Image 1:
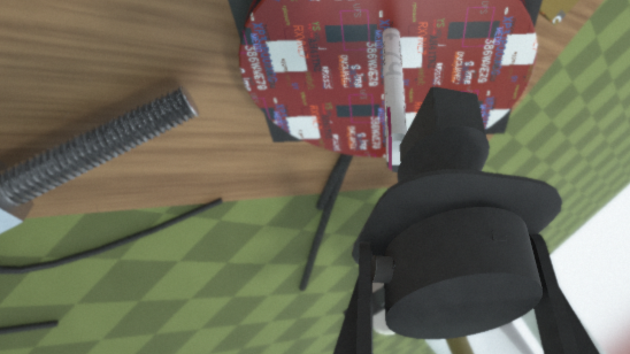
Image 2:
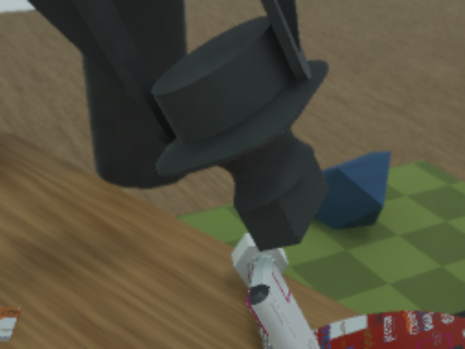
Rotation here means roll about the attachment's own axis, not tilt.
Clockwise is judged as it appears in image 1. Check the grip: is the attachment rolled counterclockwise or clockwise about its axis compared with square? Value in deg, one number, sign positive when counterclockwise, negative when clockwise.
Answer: -17
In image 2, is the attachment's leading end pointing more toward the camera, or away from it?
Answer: away
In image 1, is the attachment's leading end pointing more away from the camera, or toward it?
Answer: away
